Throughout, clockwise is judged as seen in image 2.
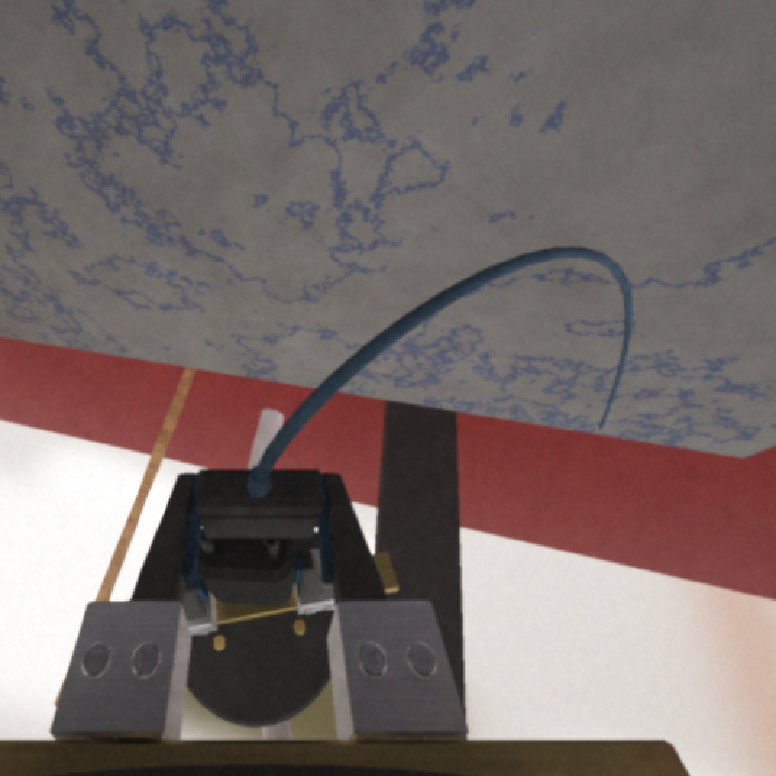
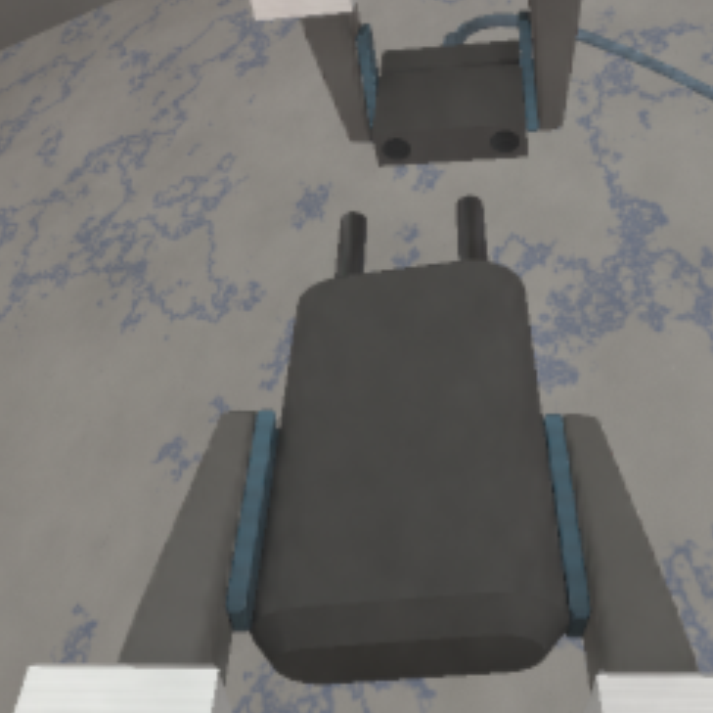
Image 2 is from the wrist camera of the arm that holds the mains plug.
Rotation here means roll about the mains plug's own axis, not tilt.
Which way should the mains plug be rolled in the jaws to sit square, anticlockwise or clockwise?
clockwise
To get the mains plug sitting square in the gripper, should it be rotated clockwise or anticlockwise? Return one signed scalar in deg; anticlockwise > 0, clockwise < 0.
-12
